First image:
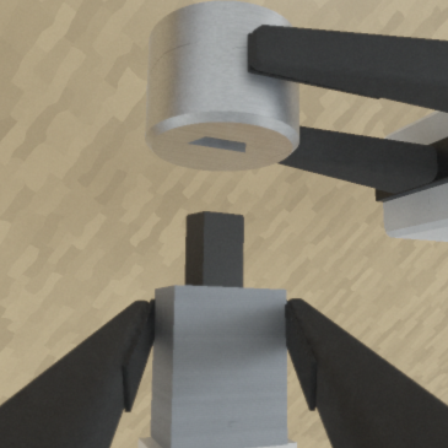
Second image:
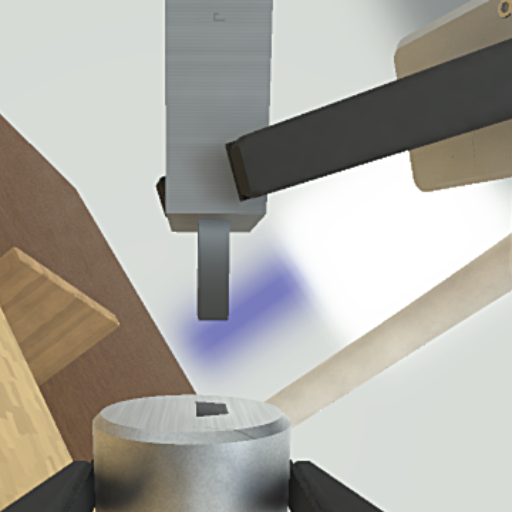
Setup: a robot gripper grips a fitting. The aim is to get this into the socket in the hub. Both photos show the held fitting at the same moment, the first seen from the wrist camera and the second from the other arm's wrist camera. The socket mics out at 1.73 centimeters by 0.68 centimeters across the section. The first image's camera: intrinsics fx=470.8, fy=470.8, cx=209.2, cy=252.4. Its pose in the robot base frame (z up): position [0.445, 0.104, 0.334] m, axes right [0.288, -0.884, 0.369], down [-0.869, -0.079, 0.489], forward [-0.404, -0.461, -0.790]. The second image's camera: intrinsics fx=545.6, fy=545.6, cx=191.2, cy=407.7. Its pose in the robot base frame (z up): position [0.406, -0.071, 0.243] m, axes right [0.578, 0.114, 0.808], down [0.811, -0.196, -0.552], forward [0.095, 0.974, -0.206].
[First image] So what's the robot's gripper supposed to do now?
It's lined up and straight, so guide it straight in.
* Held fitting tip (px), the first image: [219, 215]
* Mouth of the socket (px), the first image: [221, 144]
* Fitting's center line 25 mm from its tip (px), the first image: [218, 311]
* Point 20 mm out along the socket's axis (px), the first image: [220, 217]
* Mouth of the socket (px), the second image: [211, 408]
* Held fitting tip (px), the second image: [212, 319]
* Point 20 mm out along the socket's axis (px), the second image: [212, 316]
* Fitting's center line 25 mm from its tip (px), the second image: [213, 194]
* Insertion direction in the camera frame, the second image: [0.00, 0.98, 0.20]
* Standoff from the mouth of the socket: 19.3 mm
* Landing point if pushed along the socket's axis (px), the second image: [211, 408]
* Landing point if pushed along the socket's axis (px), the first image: [221, 144]
